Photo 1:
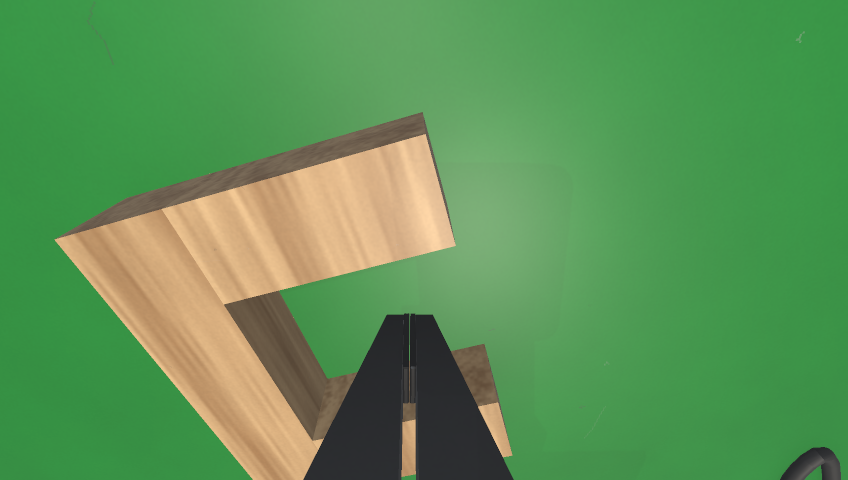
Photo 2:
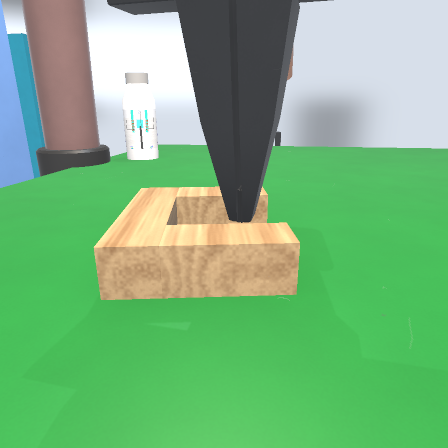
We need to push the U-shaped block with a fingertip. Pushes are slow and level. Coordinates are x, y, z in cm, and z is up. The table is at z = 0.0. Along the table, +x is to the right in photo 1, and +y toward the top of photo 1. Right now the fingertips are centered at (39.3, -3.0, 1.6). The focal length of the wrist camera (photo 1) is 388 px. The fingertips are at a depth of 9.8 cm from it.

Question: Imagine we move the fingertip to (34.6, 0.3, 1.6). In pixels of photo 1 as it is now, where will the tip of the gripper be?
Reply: (183, 211)

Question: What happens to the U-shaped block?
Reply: It slides, and turns counterclockwise by about 25° (seen from above).
